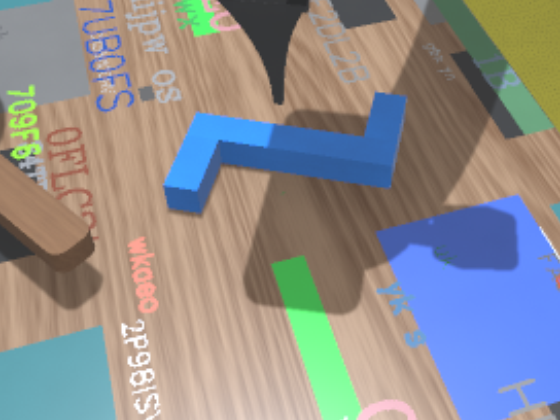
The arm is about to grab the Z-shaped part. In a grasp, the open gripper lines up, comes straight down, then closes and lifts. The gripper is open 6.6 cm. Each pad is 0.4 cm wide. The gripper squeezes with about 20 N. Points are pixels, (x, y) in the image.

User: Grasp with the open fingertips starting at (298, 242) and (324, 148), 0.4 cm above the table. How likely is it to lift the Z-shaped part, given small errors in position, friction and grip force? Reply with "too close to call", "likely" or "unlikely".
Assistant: too close to call
